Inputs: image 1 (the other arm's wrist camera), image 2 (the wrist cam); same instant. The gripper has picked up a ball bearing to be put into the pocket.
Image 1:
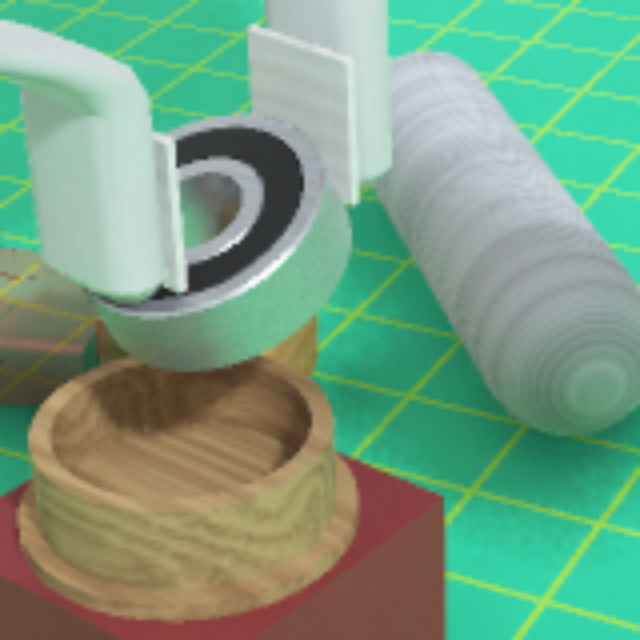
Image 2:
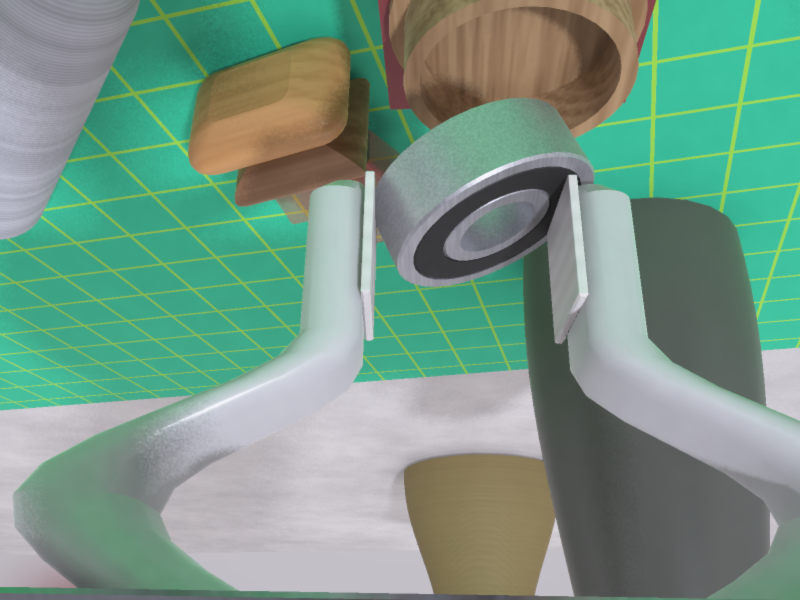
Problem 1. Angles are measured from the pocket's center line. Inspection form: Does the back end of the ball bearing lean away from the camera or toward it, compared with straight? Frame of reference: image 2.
The back end leans 4° away from the camera.
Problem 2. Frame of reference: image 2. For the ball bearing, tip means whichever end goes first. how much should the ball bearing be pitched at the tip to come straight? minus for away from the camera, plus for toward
-4°
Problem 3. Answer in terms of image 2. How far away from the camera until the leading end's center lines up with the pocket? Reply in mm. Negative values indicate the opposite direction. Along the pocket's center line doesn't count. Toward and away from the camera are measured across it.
1.4
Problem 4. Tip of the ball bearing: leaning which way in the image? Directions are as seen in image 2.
Left
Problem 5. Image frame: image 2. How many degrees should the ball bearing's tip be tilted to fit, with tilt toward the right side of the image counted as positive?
24°
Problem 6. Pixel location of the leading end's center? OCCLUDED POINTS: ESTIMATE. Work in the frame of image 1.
x=226, y=267
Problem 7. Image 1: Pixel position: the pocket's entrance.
x=180, y=425
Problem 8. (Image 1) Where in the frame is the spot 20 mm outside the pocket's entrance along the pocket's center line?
x=163, y=232
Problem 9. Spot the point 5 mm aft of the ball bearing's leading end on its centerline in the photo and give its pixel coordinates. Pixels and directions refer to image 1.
x=205, y=230
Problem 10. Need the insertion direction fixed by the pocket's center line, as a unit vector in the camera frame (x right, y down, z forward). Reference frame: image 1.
[0.05, 0.84, 0.55]
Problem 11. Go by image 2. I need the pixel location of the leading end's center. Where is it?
x=467, y=173
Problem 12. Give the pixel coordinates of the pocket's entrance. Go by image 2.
x=518, y=82
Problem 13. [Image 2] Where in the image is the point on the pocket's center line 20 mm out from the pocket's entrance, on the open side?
x=527, y=223
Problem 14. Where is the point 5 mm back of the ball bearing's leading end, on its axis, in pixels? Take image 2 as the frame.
x=487, y=208
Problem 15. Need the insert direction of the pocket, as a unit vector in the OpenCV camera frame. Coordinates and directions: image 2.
[0.02, -0.90, 0.43]
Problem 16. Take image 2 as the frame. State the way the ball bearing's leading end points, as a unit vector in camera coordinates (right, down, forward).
[-0.40, -0.83, 0.38]
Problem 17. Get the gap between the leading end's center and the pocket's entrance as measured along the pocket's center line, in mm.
13.9 mm
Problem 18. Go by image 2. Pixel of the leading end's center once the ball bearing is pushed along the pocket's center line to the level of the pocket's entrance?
x=465, y=78
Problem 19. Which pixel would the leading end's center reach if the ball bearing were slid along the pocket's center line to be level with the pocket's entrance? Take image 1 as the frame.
x=235, y=398
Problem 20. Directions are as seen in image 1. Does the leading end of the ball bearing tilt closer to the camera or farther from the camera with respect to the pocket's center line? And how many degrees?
Farther, 16 degrees
